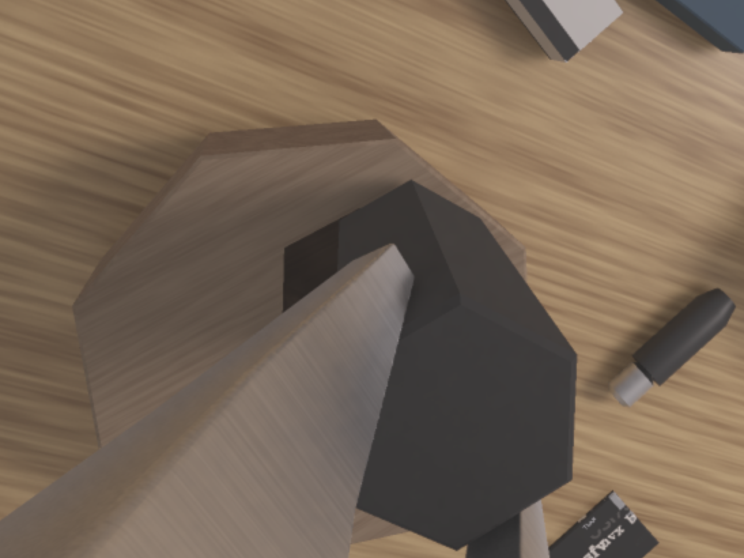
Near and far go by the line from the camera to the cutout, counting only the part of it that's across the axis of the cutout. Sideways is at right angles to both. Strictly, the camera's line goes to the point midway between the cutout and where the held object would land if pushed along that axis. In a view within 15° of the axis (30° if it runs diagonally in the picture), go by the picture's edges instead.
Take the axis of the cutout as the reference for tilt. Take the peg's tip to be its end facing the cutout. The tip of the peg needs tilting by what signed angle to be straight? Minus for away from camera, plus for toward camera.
+4°
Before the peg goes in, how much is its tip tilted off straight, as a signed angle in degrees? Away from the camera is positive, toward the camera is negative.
+4°
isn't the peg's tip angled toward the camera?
no
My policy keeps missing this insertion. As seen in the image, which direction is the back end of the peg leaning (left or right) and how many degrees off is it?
Left, 4 degrees
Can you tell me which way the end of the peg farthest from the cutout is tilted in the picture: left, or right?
Left
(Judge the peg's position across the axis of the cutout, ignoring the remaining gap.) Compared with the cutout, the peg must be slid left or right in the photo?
Left
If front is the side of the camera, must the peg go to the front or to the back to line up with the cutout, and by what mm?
To the back, 2 mm.
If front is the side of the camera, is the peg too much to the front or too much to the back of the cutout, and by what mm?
Too much to the front, 2 mm.
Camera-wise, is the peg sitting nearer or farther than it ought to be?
nearer
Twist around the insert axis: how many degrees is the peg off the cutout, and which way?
3°, counterclockwise
